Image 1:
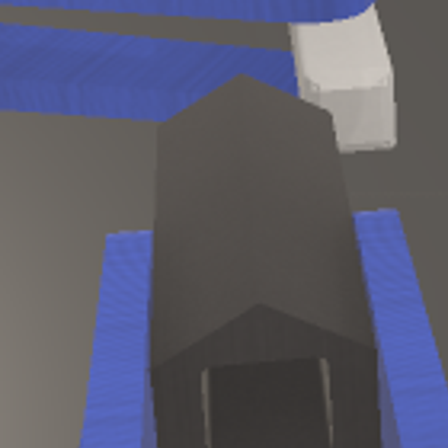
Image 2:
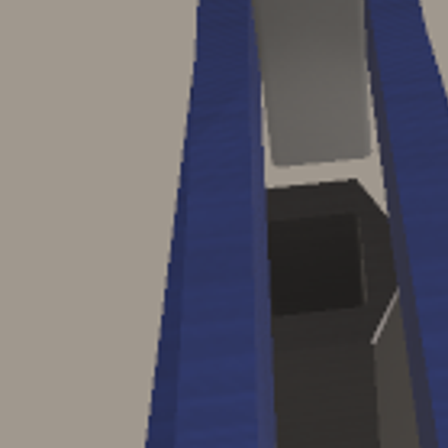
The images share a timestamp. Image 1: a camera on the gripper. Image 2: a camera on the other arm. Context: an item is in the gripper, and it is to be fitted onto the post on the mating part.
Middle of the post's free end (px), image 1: (351,116)
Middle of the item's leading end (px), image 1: (248,163)
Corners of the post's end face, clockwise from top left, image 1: (312,85), (386,79), (389,147), (316,153)
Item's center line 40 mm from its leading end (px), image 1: (264,366)
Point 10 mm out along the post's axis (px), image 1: (359,155)
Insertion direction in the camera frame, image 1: [-0.12, -0.37, 0.92]
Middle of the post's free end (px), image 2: (319,129)
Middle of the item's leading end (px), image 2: (311,263)
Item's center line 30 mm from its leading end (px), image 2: (326,404)
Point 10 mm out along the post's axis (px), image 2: (324,183)
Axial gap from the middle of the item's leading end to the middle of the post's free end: 5.4 mm
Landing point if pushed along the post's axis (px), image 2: (308,234)
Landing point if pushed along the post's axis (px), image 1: (246,141)
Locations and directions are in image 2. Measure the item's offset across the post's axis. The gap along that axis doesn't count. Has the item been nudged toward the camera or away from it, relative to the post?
Toward it
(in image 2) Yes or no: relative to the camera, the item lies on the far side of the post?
No
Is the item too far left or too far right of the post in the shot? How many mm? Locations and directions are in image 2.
Left, 2.0 mm
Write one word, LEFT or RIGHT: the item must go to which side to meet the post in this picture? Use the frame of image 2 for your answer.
RIGHT
